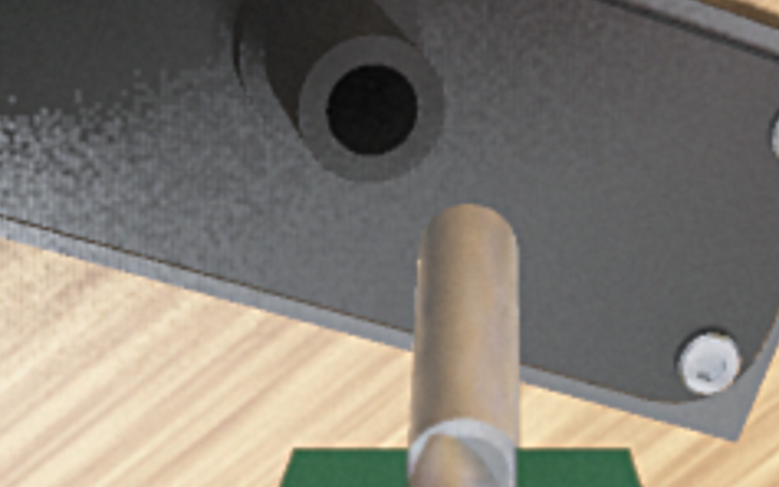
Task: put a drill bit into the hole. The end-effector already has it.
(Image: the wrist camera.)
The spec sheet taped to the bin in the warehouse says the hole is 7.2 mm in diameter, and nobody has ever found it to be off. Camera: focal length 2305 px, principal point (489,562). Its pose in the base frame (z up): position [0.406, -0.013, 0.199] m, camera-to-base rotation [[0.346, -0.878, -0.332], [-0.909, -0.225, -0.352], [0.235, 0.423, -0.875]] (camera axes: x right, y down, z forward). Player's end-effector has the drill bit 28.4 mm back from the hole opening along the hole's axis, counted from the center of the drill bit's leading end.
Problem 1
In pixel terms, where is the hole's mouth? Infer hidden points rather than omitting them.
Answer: (372,110)
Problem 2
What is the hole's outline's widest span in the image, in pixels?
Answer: 94
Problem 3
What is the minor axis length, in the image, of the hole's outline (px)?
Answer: 90
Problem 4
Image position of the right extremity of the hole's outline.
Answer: (418,107)
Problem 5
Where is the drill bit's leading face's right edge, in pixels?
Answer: (507,246)
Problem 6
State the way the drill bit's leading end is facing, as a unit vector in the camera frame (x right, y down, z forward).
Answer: [0.00, -0.55, 0.84]
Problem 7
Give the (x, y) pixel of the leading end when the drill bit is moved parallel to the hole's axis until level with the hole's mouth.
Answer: (384,132)
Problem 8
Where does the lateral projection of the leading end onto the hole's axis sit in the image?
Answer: (455,219)
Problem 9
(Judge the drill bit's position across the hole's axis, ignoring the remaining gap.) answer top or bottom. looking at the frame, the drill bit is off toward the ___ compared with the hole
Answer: bottom
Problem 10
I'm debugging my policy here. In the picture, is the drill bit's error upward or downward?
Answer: Downward
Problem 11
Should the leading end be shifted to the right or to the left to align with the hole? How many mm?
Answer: 0.9 mm left
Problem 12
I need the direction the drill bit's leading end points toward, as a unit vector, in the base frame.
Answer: [0.21, -0.17, -0.96]
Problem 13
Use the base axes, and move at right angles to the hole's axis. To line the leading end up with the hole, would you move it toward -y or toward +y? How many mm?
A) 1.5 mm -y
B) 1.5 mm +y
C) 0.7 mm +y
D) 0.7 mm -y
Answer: B
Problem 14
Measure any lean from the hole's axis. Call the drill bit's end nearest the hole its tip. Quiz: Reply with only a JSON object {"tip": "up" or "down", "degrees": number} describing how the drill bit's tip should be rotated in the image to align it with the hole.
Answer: {"tip": "down", "degrees": 7.6}
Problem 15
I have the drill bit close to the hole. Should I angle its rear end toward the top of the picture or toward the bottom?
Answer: Top
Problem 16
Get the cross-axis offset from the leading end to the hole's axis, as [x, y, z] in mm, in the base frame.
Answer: [1.4, 1.5, 0.0]
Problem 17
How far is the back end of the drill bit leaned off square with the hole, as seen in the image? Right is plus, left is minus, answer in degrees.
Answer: -13.4°
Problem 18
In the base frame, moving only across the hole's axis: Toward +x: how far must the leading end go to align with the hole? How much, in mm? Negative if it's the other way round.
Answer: 1.4
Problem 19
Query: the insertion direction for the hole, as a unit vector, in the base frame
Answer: [0.00, 0.00, -1.00]
